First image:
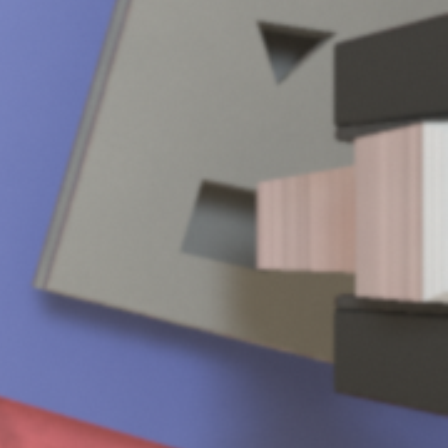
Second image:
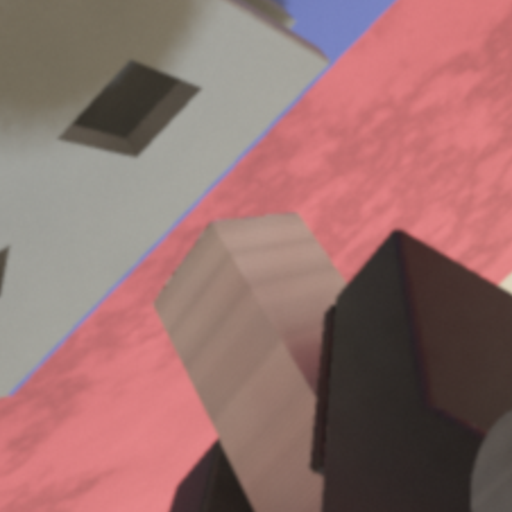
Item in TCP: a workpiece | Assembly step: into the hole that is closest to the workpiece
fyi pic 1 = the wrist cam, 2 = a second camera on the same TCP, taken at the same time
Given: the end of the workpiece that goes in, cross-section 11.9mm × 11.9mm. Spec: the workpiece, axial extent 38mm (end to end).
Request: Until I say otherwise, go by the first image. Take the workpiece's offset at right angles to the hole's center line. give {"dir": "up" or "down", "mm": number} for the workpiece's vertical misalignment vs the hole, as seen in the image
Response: {"dir": "down", "mm": 0.8}

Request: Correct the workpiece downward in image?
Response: No

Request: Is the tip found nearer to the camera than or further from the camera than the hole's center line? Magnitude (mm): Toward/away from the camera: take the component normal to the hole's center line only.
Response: 0.3 mm nearer

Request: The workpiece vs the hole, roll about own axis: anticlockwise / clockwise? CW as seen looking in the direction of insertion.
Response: Anticlockwise

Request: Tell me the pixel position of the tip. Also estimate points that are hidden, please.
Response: x=306, y=225

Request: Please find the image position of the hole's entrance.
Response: x=234, y=225

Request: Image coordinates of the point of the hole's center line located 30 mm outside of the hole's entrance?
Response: x=343, y=217

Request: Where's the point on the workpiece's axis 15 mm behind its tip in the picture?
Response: x=378, y=221

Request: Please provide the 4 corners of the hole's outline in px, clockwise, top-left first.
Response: x=202, y=178, x=290, y=196, x=266, y=272, x=179, y=252

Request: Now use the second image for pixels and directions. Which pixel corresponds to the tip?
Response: x=224, y=251

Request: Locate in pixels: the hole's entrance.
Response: x=133, y=112

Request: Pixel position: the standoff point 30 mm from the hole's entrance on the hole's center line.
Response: x=258, y=322

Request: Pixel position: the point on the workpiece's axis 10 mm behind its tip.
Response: x=273, y=334

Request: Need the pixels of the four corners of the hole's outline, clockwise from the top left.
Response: x=130, y=59, x=202, y=88, x=136, y=158, x=56, y=139

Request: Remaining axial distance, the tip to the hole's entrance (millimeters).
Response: 21.9 mm

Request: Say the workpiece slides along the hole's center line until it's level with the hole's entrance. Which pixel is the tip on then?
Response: x=138, y=107

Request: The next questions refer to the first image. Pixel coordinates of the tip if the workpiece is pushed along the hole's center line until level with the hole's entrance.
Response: x=232, y=229

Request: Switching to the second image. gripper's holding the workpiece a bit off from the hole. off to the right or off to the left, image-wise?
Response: to the right

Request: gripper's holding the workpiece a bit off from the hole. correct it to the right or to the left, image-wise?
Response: to the left
